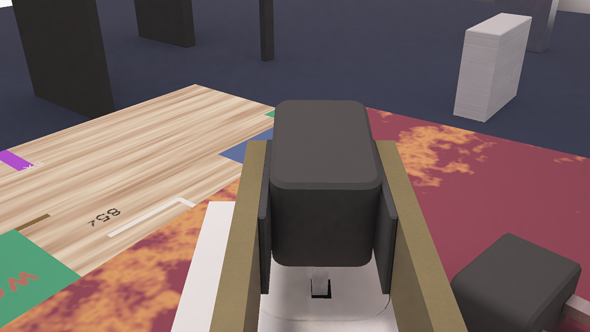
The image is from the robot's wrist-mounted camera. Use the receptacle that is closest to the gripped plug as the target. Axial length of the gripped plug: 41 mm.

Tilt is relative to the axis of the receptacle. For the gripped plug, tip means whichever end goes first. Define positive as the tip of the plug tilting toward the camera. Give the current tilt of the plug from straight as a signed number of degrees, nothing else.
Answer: -8
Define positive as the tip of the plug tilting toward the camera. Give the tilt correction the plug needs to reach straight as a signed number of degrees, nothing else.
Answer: 8
